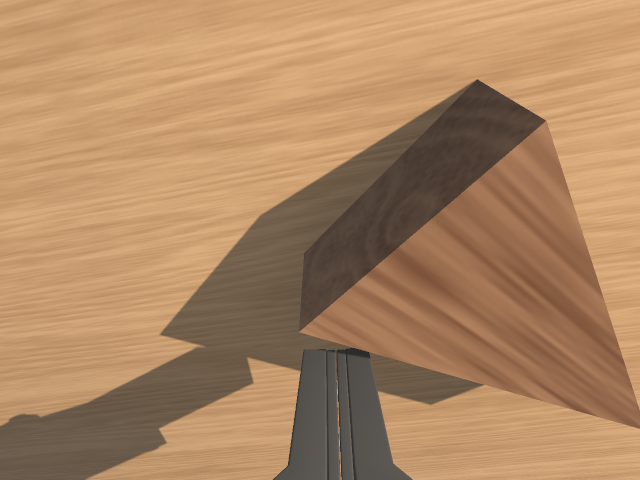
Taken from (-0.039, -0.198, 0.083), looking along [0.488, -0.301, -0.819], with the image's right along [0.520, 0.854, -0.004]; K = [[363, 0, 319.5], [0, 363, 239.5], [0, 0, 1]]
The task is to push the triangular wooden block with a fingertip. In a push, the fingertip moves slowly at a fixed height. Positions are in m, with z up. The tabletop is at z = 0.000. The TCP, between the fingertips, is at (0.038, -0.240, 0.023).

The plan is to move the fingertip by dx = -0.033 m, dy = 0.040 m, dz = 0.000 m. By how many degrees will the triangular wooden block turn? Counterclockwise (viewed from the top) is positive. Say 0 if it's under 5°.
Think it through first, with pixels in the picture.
The push goes from (336, 374) to (431, 219).
In the picture, it goes mostly up.
The center of mass is at (482, 282). Projected to the push's height, it's at (495, 306).
The push's line passes left of the center of mass.
Pushing up, left of the center of mass, turns it clockwise.
Answer: -49
